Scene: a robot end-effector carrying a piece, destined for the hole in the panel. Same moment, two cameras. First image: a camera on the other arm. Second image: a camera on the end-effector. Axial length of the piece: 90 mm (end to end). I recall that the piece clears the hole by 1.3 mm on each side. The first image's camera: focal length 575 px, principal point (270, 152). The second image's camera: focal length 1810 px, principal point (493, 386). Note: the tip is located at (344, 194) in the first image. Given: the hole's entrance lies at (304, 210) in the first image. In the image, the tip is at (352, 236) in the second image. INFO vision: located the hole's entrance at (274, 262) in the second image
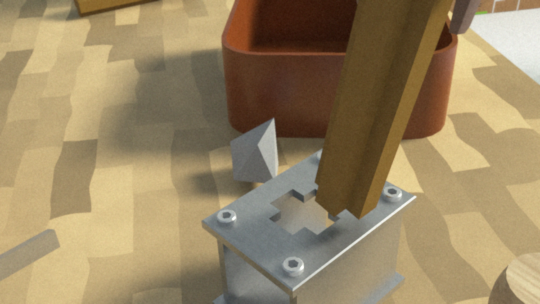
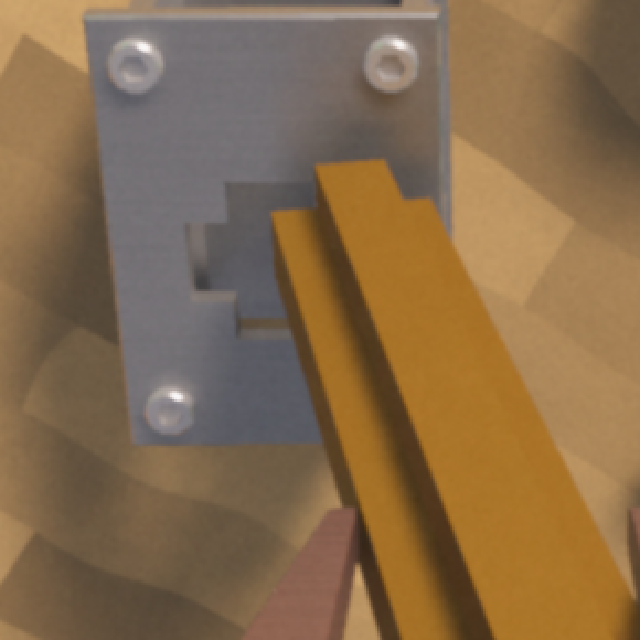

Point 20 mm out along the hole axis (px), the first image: (304, 157)
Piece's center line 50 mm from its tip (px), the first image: (387, 54)
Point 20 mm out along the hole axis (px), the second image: (254, 338)
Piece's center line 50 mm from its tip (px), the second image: (441, 462)
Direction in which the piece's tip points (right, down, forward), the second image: [-0.22, -0.47, 0.85]
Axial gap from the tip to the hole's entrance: 8 mm
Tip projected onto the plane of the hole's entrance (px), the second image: (357, 208)
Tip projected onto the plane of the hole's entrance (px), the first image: (343, 215)

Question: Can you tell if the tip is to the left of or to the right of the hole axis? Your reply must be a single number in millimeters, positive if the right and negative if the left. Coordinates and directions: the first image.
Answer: 12

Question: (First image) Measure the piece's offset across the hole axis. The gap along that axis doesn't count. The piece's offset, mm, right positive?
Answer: 12 mm

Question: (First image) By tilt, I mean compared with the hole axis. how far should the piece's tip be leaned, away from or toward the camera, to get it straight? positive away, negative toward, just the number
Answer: -9.2°

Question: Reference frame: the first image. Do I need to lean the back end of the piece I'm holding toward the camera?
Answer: No.

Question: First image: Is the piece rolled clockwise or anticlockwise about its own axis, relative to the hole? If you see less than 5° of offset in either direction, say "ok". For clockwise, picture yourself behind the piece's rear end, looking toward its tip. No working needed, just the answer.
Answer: ok

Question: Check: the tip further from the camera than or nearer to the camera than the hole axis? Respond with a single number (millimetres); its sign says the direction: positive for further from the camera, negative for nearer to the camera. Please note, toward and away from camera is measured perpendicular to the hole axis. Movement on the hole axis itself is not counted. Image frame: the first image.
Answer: -2

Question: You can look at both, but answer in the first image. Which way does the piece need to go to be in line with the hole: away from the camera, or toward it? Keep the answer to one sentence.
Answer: It needs to go away from the camera.

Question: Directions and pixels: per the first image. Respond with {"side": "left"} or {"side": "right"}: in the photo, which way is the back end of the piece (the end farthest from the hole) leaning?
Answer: {"side": "right"}

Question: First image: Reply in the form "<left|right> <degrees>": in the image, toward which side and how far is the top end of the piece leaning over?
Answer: right 9.2

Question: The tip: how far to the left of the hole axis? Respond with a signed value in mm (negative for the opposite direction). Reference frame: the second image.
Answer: -8

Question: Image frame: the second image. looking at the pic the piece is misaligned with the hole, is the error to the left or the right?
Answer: to the right
